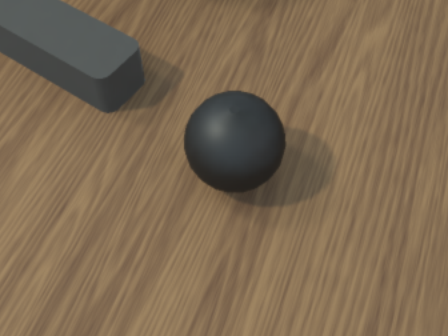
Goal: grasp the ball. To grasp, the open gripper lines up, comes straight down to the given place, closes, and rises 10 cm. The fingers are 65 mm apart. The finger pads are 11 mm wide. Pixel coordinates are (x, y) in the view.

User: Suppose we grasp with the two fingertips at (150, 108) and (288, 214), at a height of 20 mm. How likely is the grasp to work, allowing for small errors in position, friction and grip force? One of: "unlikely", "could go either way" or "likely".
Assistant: could go either way
